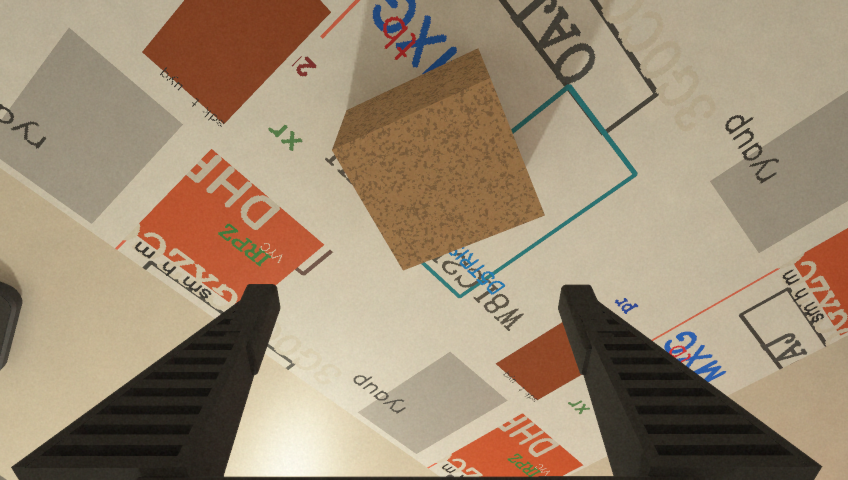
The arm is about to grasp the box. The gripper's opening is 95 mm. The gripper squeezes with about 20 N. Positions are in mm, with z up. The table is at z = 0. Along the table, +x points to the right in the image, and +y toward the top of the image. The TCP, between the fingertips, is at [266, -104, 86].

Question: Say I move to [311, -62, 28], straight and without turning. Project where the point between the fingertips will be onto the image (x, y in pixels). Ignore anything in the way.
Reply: [535, 118]

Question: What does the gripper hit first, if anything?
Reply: The box

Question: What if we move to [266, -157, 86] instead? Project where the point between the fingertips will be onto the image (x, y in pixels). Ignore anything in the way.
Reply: [420, 404]

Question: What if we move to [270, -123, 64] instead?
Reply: [431, 301]

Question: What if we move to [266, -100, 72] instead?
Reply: [419, 264]

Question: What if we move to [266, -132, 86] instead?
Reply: [419, 357]
